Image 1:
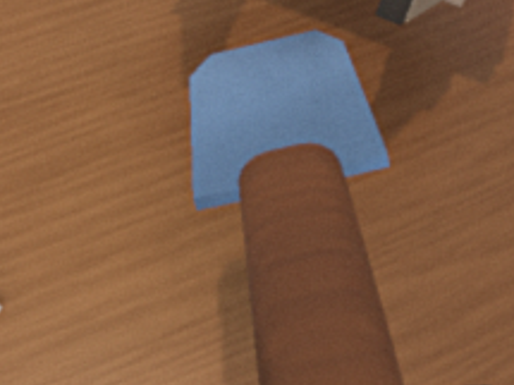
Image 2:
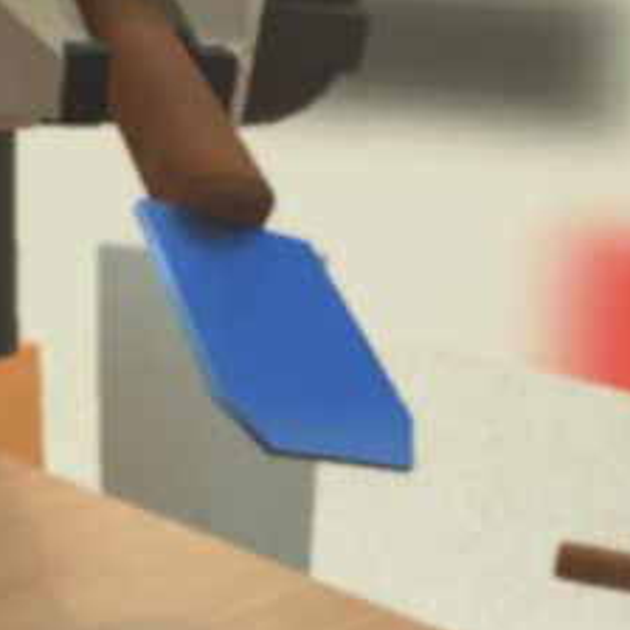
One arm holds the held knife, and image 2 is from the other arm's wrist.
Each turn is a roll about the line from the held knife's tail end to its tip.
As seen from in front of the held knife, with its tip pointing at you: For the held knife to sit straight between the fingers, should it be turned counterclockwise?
Yes

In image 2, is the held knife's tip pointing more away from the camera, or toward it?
Toward

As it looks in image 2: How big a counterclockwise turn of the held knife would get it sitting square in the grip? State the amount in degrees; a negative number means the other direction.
15.9

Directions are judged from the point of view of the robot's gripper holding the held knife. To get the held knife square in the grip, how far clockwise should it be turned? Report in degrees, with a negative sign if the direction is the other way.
15.9
